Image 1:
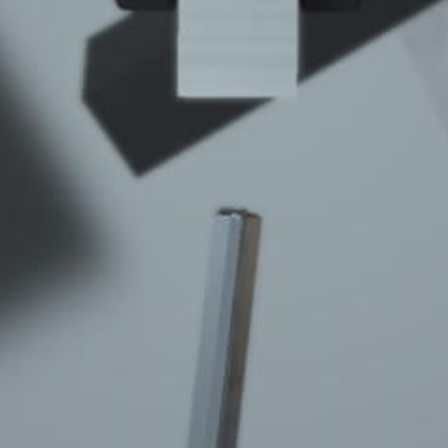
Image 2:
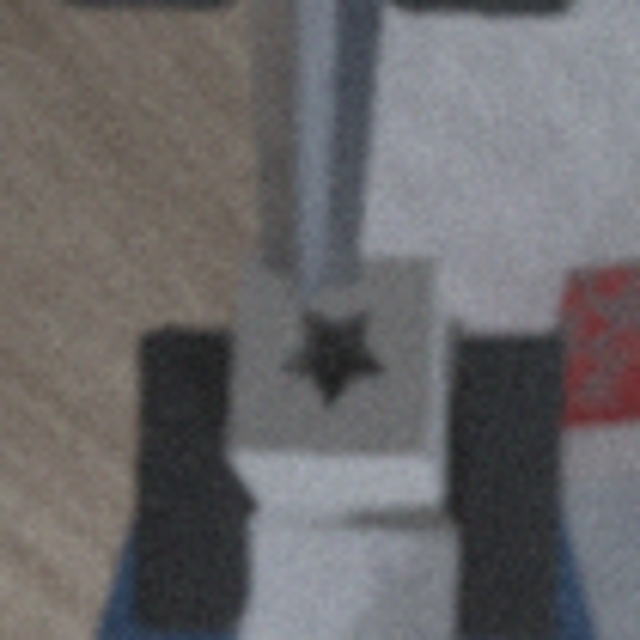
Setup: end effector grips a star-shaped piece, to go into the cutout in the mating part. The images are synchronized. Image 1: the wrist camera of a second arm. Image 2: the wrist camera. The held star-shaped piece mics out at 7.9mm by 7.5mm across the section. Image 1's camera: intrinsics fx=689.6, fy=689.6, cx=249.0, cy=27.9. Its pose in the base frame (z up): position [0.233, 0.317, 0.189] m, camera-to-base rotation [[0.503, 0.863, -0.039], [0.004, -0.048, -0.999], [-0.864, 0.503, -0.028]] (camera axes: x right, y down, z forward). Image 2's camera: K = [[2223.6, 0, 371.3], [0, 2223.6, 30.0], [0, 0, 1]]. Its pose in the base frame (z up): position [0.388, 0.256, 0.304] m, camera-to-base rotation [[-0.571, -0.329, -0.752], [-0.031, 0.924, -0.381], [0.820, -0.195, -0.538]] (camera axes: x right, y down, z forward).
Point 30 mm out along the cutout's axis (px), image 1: (236, 289)
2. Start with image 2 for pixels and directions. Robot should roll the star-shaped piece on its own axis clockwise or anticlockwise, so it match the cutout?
anticlockwise
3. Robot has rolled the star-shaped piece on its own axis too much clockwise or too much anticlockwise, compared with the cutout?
clockwise
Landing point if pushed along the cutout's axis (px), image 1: (237, 93)
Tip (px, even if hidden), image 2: (312, 264)
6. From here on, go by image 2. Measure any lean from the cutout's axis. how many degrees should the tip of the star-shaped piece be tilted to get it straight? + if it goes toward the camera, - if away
+2°
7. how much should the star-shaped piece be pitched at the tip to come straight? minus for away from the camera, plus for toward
+2°
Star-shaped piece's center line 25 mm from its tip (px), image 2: (315, 161)
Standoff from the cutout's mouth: 18.6 mm
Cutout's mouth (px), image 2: (333, 353)
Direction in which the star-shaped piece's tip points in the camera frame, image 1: [0.11, -0.99, 0.05]
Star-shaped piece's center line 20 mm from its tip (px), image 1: (222, 339)
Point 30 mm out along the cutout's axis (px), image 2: (296, 252)
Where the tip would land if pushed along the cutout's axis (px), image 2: (334, 326)
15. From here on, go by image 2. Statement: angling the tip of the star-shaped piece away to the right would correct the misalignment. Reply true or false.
true
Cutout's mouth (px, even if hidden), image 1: (237, 94)
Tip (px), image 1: (237, 211)
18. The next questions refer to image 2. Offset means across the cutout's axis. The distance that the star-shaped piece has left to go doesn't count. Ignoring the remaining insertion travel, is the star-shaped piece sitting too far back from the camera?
Yes.
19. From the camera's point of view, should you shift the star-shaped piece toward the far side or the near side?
The near side
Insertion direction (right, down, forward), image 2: [0.08, 0.38, 0.92]
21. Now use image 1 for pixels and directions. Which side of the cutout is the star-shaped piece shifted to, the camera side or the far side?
The far side, 2.4 mm.
